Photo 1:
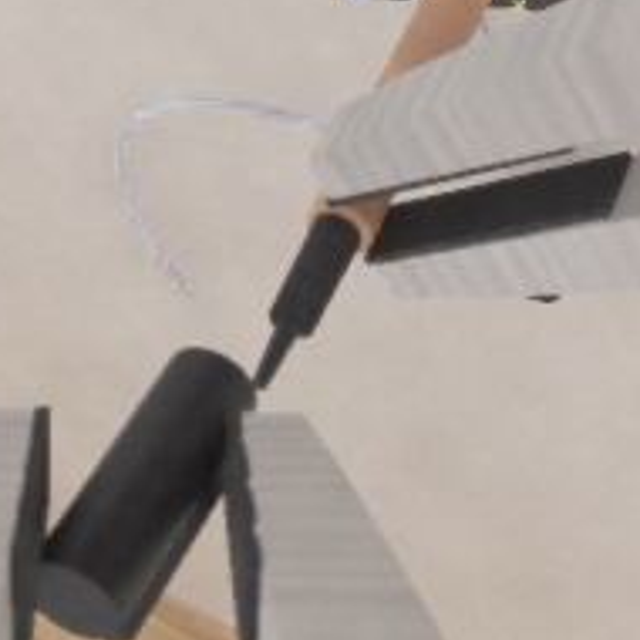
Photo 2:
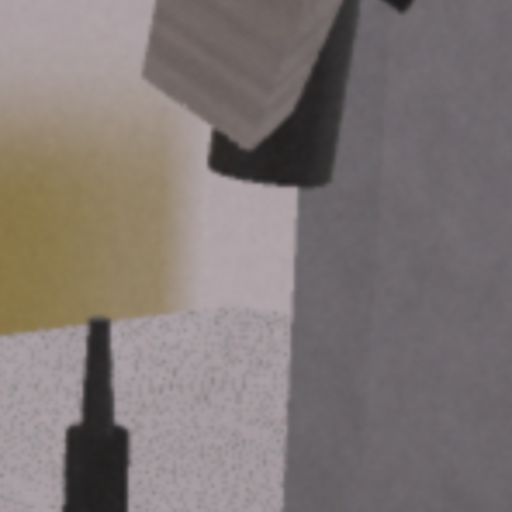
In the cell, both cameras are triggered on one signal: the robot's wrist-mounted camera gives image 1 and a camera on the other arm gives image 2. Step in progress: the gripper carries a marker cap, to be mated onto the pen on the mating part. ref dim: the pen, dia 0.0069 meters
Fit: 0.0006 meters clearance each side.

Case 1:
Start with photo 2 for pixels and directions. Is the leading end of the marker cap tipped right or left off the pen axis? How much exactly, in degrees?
Left, 5.5°

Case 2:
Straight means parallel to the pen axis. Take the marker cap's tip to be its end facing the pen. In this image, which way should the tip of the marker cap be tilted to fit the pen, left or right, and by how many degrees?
Right, 5.5 degrees

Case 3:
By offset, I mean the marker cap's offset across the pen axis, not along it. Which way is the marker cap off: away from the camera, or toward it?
toward
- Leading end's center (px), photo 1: (213, 383)
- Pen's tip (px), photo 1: (259, 385)
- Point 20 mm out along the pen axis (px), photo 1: (195, 510)
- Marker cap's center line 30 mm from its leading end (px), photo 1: (81, 584)
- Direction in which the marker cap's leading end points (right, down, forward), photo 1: [0.44, -0.67, 0.60]
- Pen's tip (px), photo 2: (99, 319)
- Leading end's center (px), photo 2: (268, 176)
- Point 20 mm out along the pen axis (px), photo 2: (103, 101)
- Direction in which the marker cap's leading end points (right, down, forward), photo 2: [-0.11, 0.91, 0.39]
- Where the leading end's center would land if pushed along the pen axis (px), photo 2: (258, 348)
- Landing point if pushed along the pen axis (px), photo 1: (264, 287)

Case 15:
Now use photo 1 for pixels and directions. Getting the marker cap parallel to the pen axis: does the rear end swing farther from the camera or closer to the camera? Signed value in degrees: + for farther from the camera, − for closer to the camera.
3.8
